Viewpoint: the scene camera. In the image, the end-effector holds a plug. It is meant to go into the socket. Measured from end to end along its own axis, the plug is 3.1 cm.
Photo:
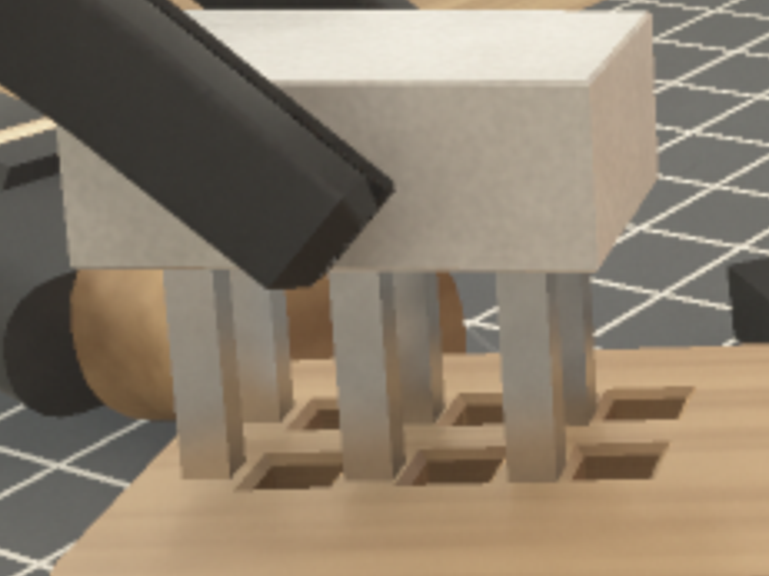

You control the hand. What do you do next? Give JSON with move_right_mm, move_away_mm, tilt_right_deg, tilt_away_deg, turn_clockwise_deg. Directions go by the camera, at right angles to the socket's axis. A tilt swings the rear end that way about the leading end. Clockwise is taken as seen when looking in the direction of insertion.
{"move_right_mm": 5.8, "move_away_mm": 1.7, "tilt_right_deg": -3, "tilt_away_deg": 0, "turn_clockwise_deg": 0}
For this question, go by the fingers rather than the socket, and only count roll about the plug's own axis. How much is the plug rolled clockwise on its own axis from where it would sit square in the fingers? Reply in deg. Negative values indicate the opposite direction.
0
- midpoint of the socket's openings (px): [474, 436]
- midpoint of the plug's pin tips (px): [396, 442]
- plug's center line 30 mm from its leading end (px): [369, 53]
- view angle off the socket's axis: 70°
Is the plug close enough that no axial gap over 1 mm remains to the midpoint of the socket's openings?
yes
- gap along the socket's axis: 0.9 mm
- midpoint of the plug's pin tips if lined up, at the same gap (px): [473, 425]
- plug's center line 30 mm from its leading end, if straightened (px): [348, 55]
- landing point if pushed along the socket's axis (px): [398, 454]
